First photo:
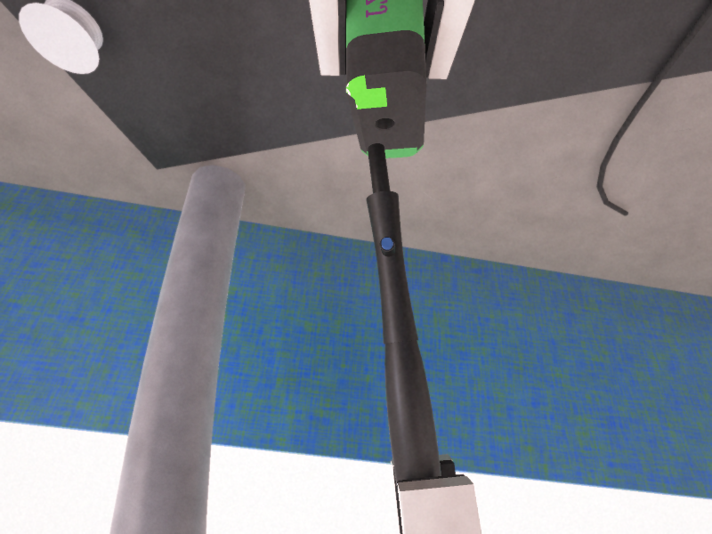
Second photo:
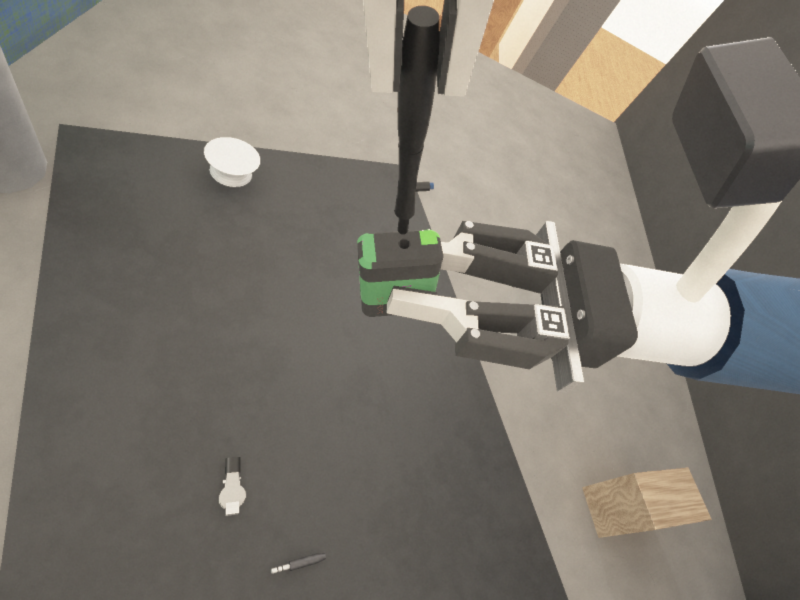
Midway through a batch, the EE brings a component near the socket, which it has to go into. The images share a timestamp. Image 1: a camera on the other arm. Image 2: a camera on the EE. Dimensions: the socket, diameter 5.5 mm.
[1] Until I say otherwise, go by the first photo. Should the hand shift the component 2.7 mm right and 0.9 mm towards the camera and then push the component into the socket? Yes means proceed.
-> No. Swing the component's tail end 6° left, pivoting on its tip. Then make that move, and slide it straight in.
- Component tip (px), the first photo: (375, 147)
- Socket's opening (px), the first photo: (384, 124)
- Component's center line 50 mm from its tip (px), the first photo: (398, 325)
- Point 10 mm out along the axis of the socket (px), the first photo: (385, 156)
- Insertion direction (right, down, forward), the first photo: [0.00, -0.97, 0.23]
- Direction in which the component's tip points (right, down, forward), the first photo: [-0.10, -0.97, 0.23]
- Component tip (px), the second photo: (402, 230)
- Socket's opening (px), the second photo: (404, 243)
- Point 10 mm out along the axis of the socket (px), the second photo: (405, 230)
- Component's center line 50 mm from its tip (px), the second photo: (410, 153)
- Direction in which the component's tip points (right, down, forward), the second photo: [-0.05, 0.40, 0.92]
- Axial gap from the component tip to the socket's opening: 6.6 mm
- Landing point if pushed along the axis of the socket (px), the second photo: (402, 239)
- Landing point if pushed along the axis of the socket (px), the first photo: (375, 126)
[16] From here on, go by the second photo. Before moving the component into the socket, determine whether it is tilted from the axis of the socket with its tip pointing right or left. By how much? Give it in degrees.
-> 0°
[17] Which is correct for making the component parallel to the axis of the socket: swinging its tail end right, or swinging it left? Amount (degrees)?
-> 0°
